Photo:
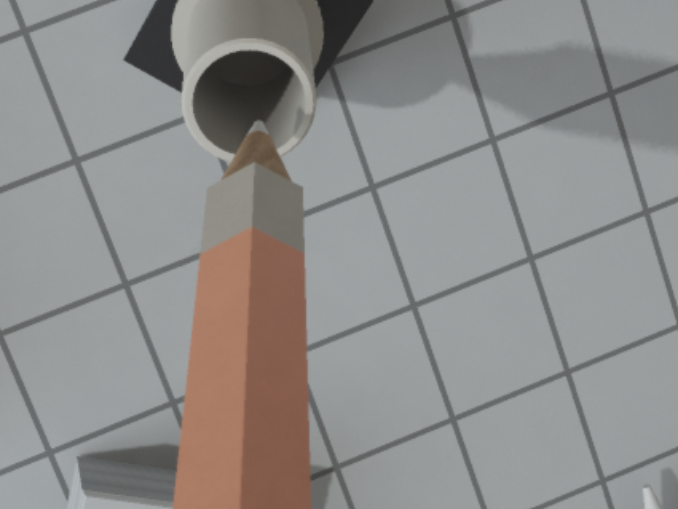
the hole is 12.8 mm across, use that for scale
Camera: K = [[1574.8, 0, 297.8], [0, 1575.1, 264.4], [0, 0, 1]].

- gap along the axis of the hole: 2.2 mm
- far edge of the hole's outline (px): (250, 156)
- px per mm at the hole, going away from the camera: 8.3
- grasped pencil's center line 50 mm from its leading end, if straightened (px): (267, 348)
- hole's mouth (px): (249, 103)
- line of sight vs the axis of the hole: 21 deg
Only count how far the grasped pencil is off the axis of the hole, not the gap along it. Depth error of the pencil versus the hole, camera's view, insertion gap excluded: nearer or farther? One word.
farther
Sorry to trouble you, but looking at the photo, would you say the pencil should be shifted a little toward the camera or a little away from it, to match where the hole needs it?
toward
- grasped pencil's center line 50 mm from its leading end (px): (250, 346)
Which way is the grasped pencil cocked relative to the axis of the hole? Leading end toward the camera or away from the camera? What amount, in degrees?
0 deg
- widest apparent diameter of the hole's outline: 113 px
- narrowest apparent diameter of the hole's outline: 105 px
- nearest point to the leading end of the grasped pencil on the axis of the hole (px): (249, 110)
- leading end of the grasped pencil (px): (258, 124)
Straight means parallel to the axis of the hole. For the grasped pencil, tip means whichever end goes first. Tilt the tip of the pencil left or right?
Left
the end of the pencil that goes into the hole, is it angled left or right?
right
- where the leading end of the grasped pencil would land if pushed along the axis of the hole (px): (258, 117)
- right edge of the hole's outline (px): (305, 102)
